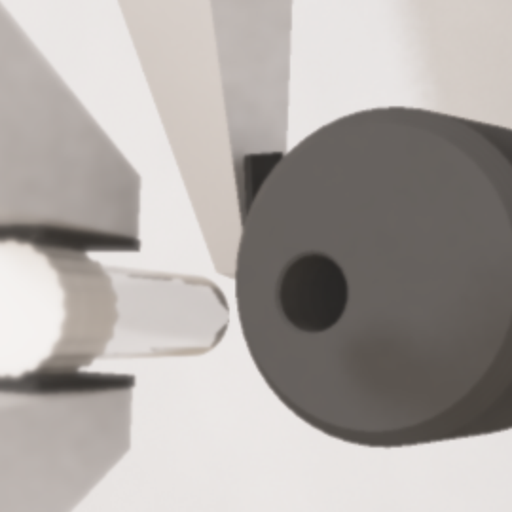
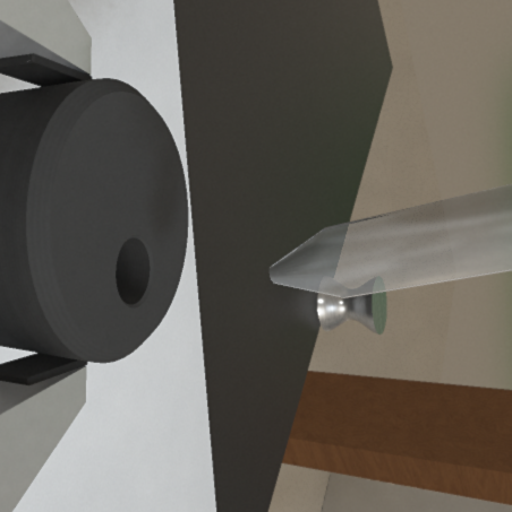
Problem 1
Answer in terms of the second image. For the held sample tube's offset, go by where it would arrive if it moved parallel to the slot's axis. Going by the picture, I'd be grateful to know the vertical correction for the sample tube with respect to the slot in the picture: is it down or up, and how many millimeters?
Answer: Down, 0.8 mm

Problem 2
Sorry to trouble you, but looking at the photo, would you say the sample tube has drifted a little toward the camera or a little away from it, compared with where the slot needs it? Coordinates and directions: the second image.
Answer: away

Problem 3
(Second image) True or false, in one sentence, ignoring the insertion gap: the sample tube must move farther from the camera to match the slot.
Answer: False, it must not move farther from the camera.

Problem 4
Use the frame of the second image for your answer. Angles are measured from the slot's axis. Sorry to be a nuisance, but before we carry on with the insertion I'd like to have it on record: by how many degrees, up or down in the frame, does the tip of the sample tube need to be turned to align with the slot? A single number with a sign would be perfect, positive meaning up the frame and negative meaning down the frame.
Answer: +15°

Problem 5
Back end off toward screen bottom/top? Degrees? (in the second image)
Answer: Toward screen top, 15°

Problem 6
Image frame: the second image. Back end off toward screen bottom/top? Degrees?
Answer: Toward screen top, 15°

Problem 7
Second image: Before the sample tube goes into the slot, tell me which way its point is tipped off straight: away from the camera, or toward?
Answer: Away

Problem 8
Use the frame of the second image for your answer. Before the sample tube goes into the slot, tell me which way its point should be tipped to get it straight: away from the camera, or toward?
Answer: Toward
